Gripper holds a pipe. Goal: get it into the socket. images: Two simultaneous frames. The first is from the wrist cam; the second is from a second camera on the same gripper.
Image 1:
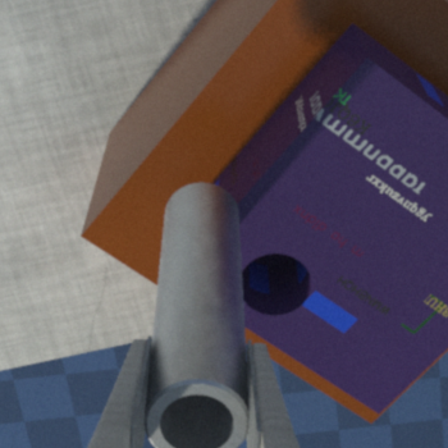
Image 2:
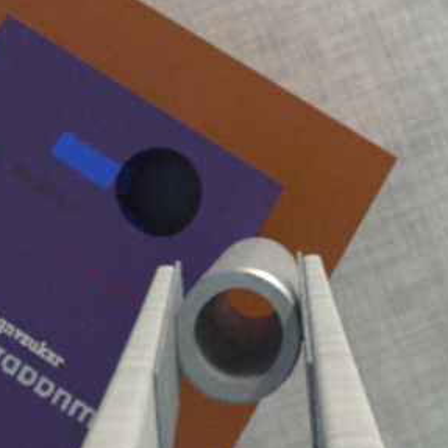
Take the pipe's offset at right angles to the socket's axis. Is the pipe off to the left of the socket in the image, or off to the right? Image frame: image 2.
It's off to the right.

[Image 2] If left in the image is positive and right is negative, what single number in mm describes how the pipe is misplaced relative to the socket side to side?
-20.3 mm

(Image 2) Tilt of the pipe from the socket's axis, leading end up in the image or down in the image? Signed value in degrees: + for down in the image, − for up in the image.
-0.8

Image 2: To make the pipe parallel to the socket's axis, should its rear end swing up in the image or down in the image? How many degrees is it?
Up, 0.8°

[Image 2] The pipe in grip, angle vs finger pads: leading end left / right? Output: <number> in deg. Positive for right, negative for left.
0.7

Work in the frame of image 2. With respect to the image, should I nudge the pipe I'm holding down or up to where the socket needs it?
up
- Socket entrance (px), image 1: [275, 284]
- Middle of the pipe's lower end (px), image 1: [201, 215]
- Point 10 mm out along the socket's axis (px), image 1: [277, 309]
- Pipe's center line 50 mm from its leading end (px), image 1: [198, 349]
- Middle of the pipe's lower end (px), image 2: [256, 284]
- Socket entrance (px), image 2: [157, 192]
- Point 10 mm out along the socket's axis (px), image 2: [151, 193]
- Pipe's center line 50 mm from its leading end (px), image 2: [244, 316]
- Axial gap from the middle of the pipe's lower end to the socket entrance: 0.3 mm
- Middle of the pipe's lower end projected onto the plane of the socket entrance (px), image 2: [256, 284]
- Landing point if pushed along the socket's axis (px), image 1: [201, 214]

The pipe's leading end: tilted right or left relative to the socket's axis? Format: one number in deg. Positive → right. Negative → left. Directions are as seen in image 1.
-0.8

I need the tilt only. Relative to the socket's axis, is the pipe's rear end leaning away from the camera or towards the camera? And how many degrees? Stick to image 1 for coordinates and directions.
Towards, 0.7°
